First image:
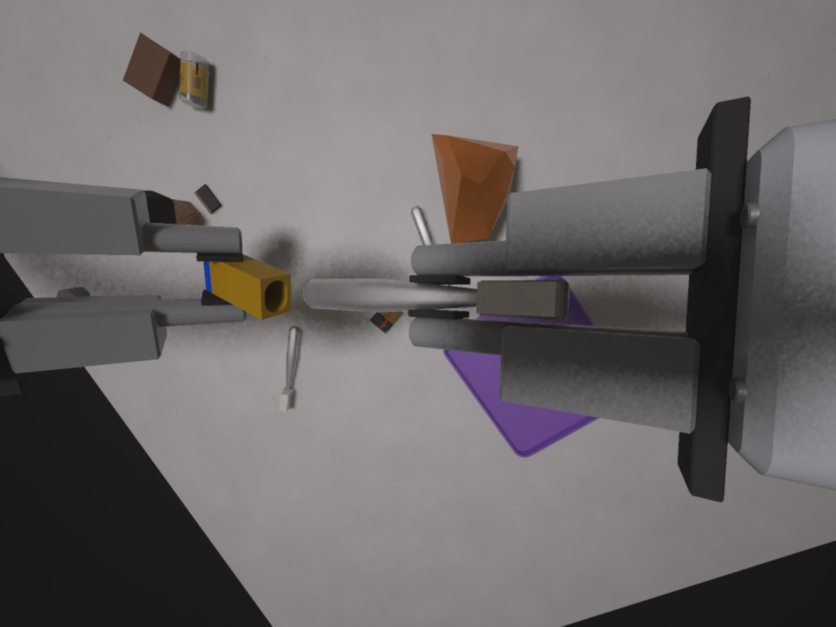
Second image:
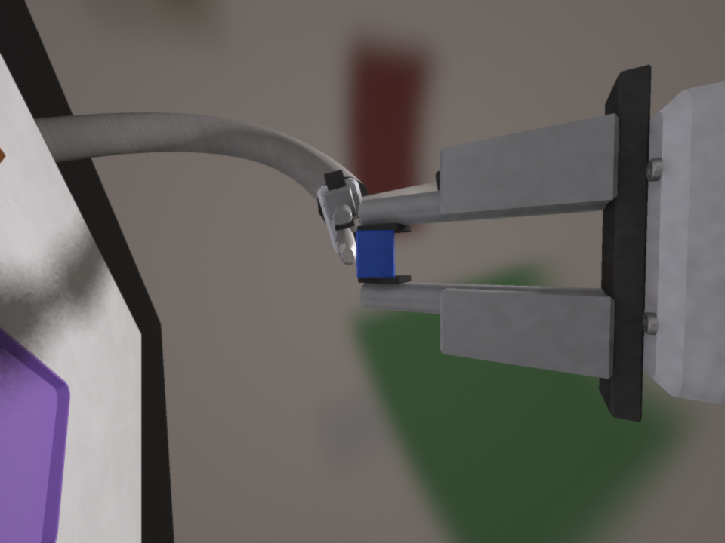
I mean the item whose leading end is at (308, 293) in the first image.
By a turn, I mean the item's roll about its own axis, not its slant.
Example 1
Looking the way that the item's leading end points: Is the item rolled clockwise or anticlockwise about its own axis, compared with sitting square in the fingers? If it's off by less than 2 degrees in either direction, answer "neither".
neither
